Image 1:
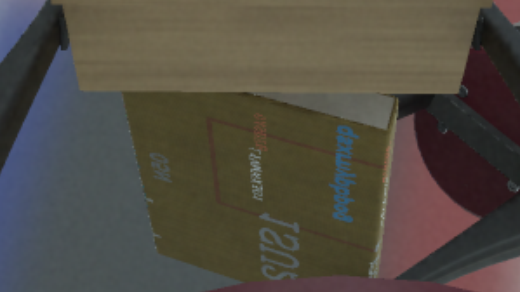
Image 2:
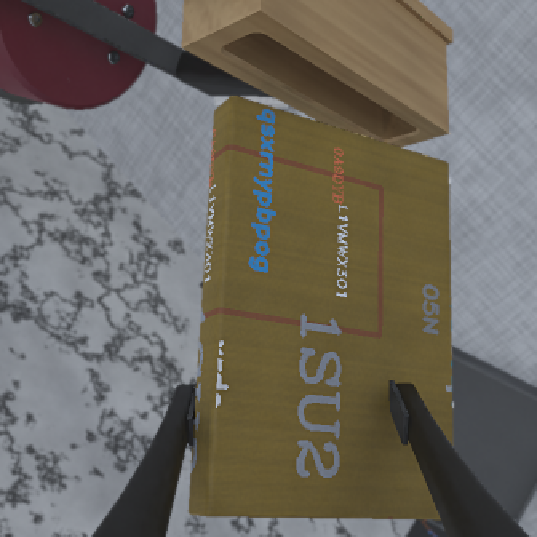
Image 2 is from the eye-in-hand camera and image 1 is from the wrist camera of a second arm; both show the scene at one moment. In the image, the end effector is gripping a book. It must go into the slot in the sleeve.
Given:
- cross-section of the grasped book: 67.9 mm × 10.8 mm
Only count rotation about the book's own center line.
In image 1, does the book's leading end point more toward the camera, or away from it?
toward

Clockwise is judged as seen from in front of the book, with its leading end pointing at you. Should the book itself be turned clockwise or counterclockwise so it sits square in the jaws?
clockwise

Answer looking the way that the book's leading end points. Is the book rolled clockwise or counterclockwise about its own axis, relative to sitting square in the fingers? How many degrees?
clockwise, 29°
